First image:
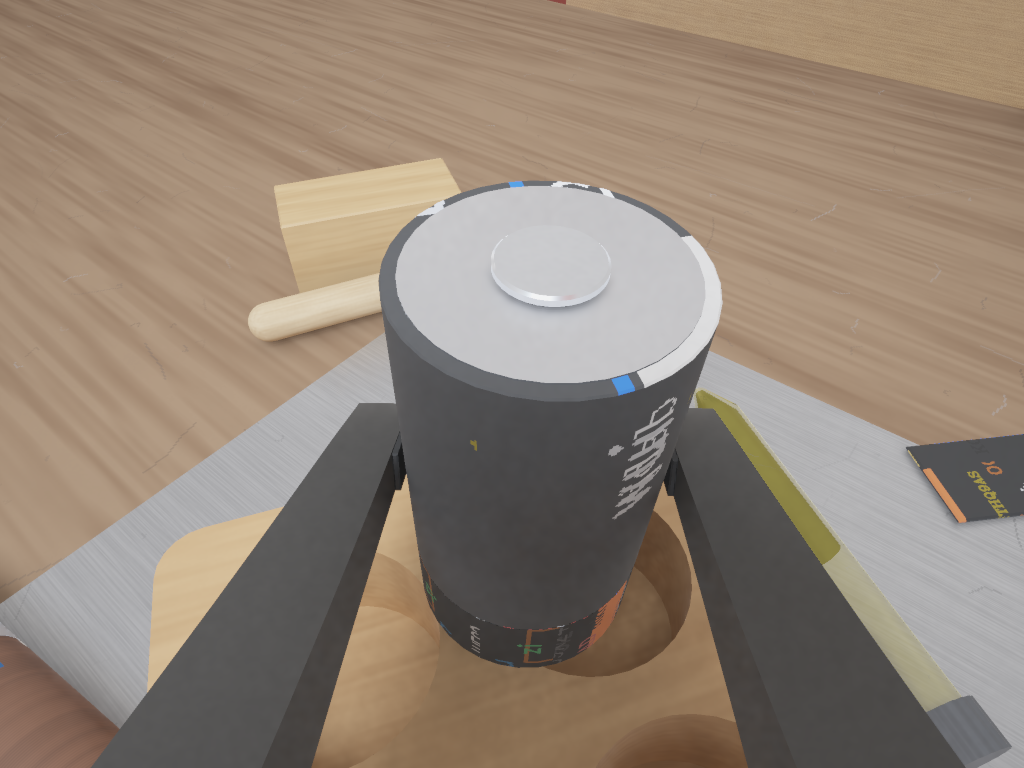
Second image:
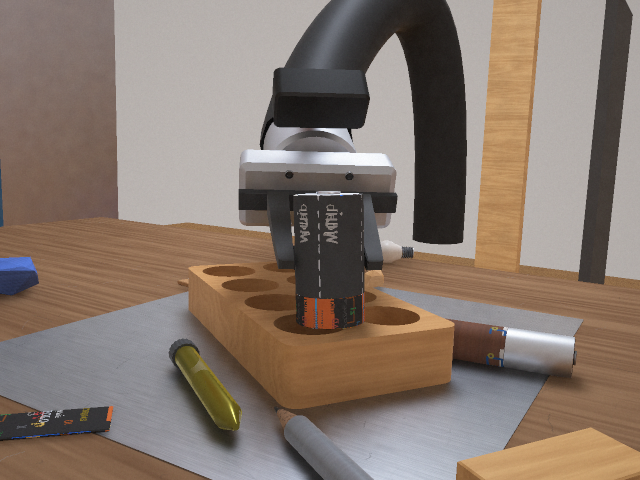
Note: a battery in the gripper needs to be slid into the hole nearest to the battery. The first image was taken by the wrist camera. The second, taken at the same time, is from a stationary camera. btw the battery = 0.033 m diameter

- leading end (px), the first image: (523, 565)
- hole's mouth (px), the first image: (583, 569)
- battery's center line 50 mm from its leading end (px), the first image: (543, 350)
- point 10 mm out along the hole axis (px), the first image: (587, 535)
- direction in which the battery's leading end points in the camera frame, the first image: [-0.03, 0.67, 0.74]
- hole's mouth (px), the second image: (310, 323)
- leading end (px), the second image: (330, 321)
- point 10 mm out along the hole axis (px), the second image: (310, 303)
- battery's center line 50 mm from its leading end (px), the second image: (328, 217)
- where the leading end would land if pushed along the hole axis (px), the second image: (330, 323)
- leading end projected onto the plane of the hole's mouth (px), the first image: (523, 569)
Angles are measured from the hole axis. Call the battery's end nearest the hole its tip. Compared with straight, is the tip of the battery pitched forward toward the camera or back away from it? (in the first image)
The tip is pitched back away from the camera.
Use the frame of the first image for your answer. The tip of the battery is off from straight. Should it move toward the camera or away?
toward
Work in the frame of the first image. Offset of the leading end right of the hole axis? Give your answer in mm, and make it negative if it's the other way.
-9.8
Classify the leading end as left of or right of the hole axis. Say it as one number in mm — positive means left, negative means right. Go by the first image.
9.8
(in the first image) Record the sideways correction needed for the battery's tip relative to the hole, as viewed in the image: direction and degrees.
Right, 3°
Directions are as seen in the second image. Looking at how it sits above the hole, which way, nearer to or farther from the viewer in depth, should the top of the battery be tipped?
Toward the viewer
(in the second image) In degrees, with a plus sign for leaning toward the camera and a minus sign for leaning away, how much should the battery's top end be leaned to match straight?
+3°
